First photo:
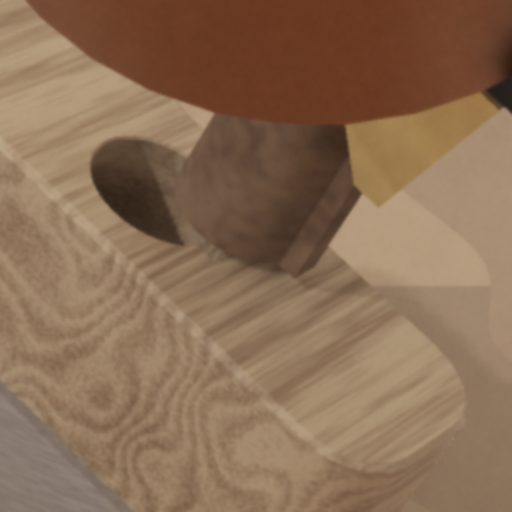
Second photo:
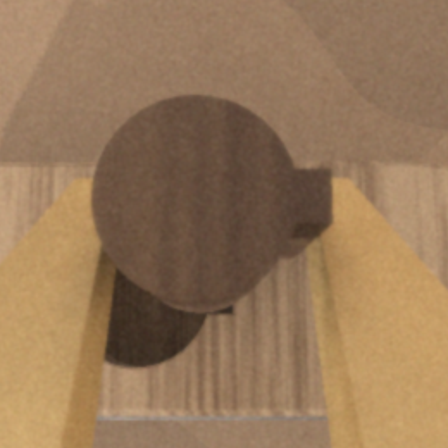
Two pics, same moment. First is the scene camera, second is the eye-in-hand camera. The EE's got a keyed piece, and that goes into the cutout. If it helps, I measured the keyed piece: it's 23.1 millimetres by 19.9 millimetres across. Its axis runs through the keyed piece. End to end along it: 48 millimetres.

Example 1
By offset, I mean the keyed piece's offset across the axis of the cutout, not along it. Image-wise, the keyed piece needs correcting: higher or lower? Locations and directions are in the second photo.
Lower
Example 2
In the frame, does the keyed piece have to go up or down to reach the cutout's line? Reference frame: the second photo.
It has to go down in the frame.
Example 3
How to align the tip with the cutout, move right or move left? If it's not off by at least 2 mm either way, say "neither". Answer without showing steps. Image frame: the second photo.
left
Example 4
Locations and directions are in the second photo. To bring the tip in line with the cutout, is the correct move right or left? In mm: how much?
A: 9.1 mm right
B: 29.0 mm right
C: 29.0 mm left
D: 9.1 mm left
D
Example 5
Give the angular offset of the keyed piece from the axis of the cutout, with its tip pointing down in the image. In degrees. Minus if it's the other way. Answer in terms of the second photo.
-2
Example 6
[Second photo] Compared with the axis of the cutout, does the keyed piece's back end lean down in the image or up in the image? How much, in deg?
down, 2°
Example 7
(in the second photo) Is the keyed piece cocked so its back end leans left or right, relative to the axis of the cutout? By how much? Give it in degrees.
right, 1°
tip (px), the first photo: (239, 210)
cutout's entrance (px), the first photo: (160, 190)
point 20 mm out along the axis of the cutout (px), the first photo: (221, 87)
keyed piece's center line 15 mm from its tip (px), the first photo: (284, 136)
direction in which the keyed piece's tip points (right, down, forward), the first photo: [-0.44, 0.66, 0.60]
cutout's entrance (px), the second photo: (136, 290)
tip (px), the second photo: (200, 240)
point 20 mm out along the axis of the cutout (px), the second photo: (123, 277)
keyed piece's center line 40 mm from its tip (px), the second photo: (196, 206)
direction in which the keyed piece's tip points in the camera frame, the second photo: [0.00, 0.24, 0.97]
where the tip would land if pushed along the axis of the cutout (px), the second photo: (200, 242)
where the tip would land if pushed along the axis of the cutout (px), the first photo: (233, 219)
